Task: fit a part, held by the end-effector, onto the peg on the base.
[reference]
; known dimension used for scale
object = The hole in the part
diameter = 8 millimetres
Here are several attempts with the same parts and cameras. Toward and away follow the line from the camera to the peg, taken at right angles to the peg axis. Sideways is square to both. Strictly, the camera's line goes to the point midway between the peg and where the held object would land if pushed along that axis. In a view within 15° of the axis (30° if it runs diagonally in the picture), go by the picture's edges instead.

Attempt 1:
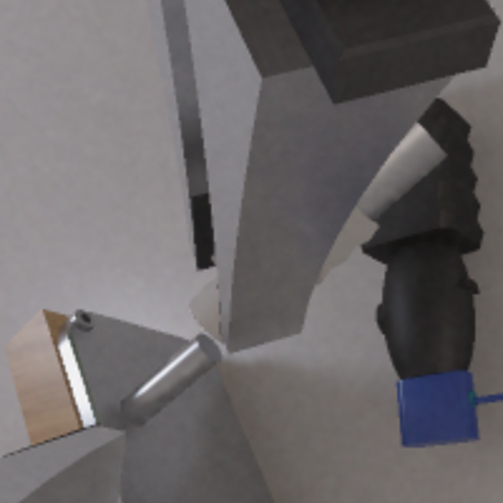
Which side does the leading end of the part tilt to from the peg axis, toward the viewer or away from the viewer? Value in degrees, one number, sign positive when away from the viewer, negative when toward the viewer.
-7
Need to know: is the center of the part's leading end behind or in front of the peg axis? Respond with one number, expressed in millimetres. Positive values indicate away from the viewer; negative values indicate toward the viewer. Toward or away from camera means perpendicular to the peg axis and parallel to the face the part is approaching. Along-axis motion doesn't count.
2
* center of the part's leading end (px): (209,322)

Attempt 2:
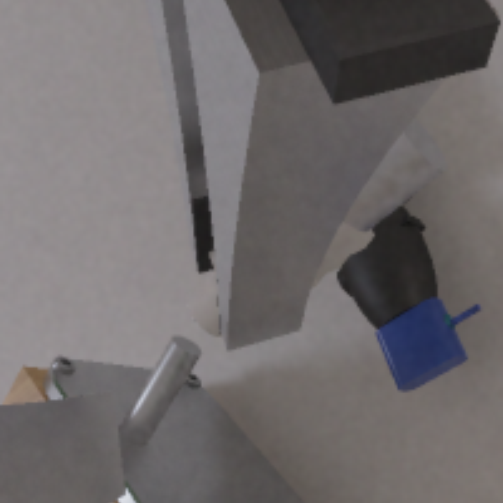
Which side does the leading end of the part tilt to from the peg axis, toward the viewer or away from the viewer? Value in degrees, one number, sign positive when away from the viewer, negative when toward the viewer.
15
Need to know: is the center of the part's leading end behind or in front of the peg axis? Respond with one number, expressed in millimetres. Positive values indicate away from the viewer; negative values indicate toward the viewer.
2
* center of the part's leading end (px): (208,314)

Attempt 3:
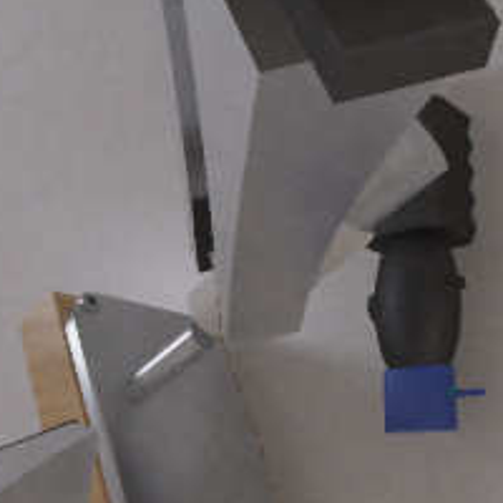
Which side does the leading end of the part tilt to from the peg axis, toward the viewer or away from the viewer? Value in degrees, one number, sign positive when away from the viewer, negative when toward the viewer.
0
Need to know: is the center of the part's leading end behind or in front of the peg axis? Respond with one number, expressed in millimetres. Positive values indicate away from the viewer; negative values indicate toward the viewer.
-4
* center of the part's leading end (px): (208,314)

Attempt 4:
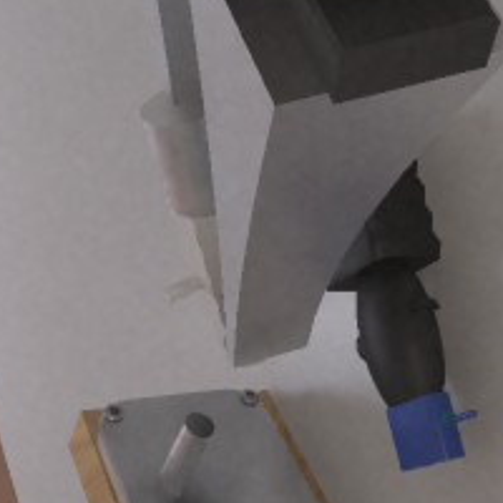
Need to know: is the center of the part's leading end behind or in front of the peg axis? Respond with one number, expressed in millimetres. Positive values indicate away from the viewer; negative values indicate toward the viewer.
2
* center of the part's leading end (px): (250,347)

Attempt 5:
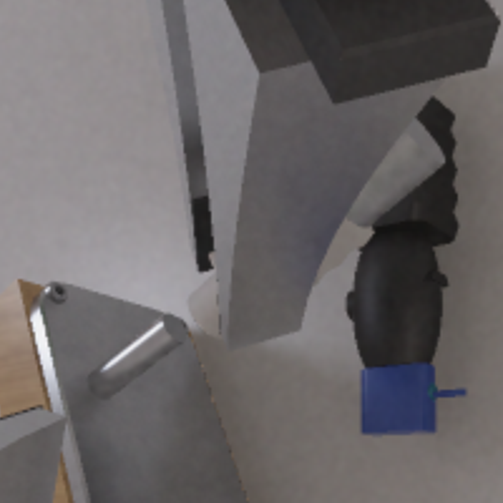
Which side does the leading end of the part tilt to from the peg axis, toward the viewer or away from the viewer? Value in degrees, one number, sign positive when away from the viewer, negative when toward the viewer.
1
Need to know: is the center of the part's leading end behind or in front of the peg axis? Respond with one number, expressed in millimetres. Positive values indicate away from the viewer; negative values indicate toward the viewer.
4
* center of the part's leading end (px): (208,316)

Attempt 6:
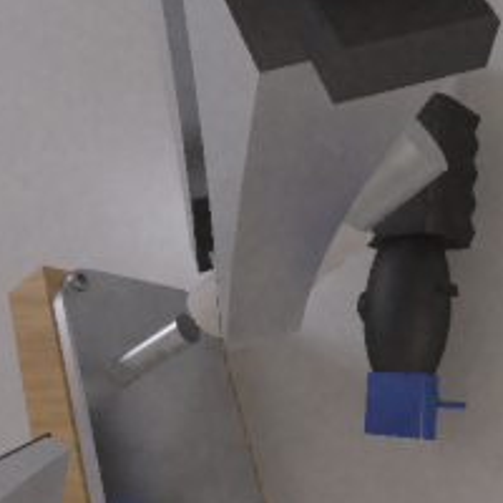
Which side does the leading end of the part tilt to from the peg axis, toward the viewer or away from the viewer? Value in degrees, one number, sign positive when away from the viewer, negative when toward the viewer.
-4
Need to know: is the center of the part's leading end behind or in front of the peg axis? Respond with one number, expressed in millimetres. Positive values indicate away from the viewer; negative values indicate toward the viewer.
-2
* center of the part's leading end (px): (208,314)

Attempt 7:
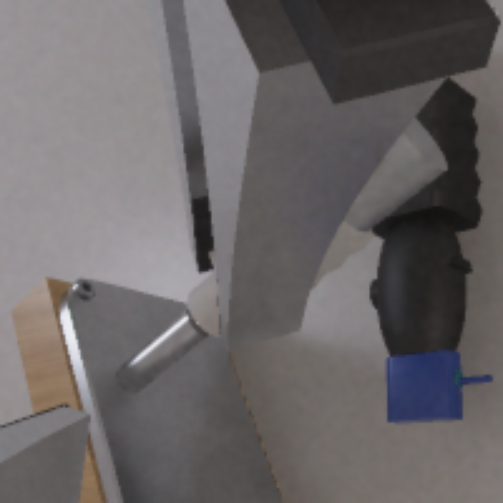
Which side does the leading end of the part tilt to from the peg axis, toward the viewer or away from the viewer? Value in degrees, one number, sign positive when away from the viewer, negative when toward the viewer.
0
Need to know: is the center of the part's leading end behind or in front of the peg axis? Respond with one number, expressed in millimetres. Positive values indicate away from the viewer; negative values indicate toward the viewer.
0
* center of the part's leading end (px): (208,314)

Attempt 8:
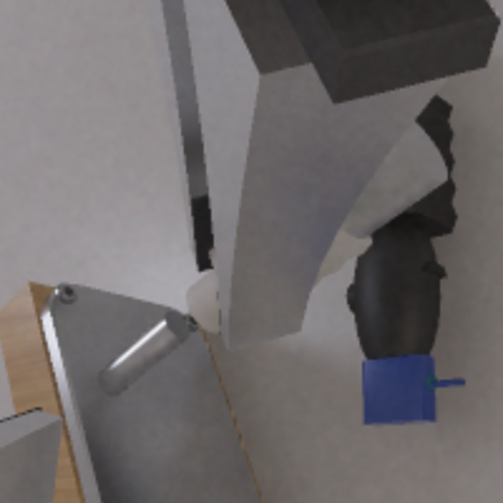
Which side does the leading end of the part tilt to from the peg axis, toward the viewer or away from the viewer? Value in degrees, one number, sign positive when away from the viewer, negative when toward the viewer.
4
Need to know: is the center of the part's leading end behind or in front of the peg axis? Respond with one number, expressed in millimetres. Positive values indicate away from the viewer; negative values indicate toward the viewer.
0
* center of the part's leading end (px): (207,309)
